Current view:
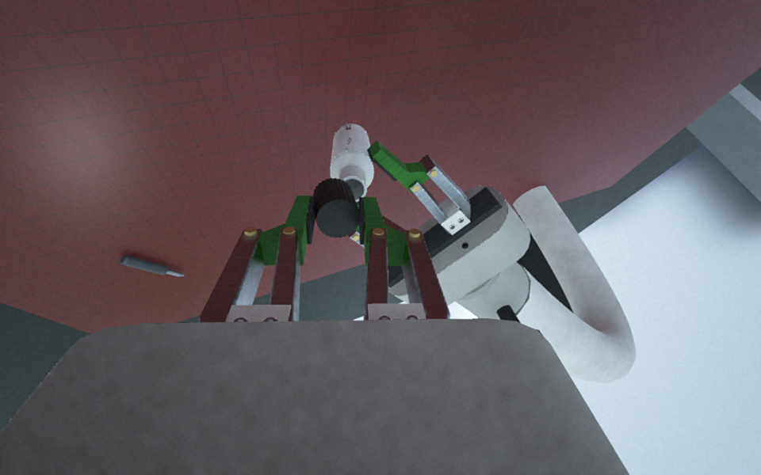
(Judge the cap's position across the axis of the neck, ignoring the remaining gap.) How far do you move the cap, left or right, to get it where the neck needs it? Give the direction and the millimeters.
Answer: 11 mm right
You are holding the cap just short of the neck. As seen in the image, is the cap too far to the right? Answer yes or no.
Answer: No
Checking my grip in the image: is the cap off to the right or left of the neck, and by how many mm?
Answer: Left, 11 mm
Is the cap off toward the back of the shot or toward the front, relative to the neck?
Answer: Toward the back
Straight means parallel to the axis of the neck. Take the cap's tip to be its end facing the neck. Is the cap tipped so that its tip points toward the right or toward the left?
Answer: Its tip points toward the left.
